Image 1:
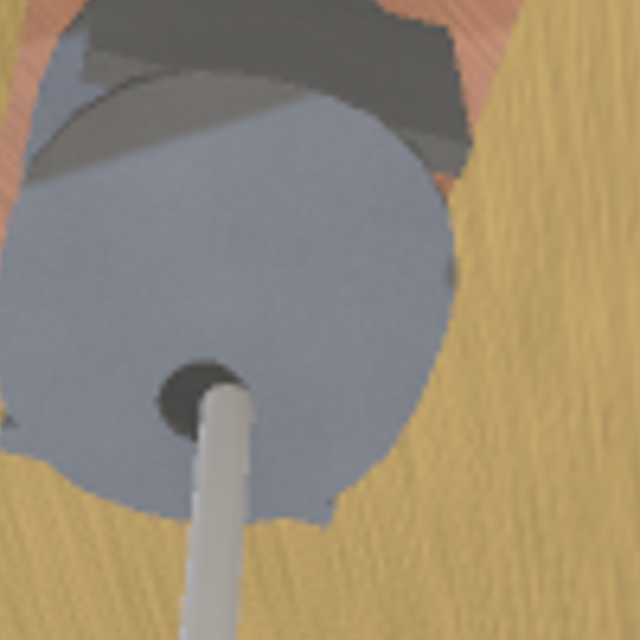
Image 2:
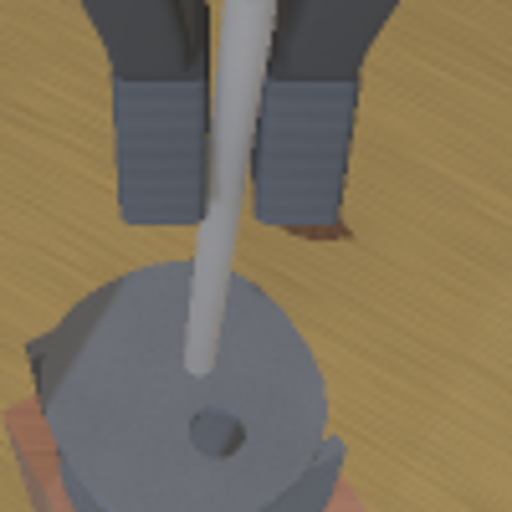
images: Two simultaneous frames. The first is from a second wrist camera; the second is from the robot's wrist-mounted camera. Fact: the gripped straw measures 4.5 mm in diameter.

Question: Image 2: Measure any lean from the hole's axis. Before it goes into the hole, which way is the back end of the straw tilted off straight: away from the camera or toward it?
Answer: The back end is tilted 4.5° toward the camera.
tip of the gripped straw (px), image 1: (227, 405)
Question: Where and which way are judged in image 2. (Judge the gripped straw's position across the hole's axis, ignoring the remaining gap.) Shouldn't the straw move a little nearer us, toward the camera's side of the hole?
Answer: Yes
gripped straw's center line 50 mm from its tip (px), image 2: (222, 200)
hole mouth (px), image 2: (217, 432)
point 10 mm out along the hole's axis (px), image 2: (219, 405)
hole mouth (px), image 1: (203, 401)
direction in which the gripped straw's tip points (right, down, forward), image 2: [-0.04, 0.25, 0.97]
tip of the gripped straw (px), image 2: (199, 361)
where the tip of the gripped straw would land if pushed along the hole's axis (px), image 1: (229, 340)
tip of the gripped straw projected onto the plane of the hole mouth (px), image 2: (198, 394)
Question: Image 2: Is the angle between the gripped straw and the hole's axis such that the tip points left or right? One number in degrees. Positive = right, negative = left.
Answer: -2.5
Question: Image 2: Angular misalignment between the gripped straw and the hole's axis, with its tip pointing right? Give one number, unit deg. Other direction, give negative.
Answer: -2.5
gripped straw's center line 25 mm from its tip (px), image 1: (212, 588)
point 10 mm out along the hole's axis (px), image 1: (200, 457)
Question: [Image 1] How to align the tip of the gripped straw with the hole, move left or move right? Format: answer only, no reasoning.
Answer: left
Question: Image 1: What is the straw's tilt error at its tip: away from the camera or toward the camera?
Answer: The tip is off by 4.9° toward the camera.
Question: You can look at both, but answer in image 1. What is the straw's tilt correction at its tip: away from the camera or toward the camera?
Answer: The tip needs 4.9° away from the camera.
